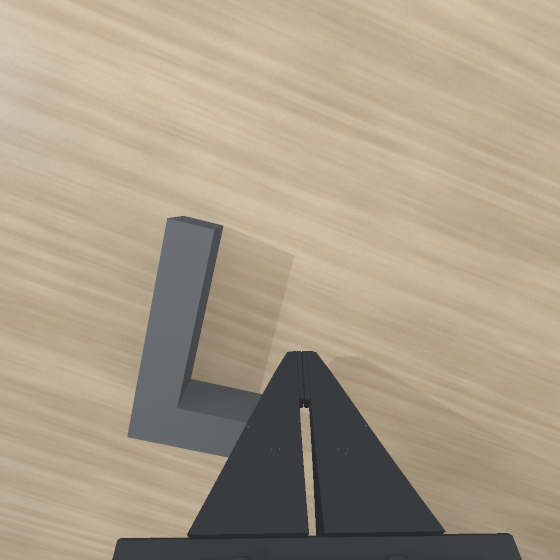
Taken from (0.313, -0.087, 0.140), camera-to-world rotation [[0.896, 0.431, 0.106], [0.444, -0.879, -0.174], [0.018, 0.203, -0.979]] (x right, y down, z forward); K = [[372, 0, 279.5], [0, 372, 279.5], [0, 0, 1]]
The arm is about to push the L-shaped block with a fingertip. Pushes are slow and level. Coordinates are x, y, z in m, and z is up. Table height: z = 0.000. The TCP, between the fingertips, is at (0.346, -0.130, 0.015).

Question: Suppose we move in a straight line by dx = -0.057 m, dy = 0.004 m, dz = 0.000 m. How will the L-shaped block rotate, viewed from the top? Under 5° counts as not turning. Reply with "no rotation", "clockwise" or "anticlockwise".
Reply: anticlockwise

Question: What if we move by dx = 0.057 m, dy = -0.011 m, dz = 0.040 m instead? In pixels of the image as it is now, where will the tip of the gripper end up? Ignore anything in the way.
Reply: (477, 530)

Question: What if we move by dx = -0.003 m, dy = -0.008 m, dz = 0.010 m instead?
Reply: (284, 383)
